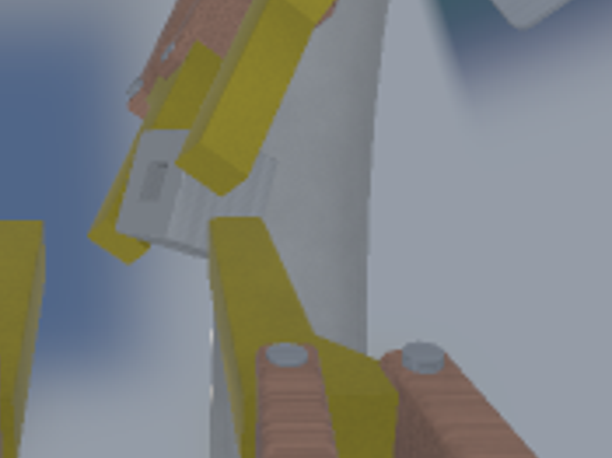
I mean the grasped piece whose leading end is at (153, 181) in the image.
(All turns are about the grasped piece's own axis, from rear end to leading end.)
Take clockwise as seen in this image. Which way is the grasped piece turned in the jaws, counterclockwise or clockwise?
clockwise
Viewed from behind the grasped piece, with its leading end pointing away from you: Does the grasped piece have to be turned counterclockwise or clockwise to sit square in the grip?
clockwise
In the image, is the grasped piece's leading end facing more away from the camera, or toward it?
toward
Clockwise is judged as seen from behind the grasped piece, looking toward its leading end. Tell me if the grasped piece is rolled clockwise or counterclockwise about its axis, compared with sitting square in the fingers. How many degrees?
counterclockwise, 25°
